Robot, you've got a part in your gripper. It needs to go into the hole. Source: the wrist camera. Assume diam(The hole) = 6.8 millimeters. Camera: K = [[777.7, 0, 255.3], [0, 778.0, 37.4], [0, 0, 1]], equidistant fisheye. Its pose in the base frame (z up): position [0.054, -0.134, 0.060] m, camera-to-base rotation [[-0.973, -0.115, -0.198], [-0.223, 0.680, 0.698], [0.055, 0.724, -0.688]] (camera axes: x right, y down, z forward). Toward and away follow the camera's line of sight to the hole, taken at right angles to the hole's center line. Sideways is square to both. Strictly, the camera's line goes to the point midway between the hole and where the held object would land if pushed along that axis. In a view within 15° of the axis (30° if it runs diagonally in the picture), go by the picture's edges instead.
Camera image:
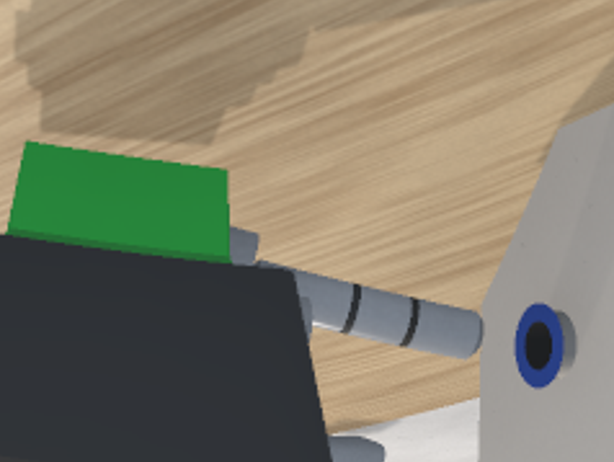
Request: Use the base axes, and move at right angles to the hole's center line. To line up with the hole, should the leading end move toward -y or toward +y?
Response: +y

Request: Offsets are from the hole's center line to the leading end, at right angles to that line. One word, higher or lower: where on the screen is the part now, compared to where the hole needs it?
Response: higher

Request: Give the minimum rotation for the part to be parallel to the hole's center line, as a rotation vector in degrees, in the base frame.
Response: [0, -15, -3]

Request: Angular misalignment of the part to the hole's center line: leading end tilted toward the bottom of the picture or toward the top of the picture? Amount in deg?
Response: 13° down

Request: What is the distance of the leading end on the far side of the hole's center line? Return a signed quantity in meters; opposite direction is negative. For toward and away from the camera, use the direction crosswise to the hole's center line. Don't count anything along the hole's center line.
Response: -0.0020

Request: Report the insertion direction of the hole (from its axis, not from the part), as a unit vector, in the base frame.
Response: [-1.00, 0.02, 0.00]

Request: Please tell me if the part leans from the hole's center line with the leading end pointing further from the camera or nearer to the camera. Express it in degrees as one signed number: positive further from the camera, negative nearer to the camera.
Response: -9

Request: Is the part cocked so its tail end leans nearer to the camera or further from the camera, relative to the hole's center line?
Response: further

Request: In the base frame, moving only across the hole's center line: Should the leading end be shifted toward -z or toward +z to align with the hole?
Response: +z

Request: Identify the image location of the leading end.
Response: (476, 336)

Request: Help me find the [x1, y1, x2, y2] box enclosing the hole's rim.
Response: [524, 321, 552, 370]

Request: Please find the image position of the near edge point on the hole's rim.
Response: (552, 345)

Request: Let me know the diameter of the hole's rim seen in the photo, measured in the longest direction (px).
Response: 49

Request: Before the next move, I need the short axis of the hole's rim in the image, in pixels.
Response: 28

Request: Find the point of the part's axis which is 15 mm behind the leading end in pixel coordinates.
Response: (364, 312)

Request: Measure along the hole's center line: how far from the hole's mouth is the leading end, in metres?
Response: 0.0108 m

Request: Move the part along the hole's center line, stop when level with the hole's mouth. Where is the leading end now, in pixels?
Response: (546, 333)

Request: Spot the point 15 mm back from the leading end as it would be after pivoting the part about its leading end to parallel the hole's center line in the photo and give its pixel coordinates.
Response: (367, 338)

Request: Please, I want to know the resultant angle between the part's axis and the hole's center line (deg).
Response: 15
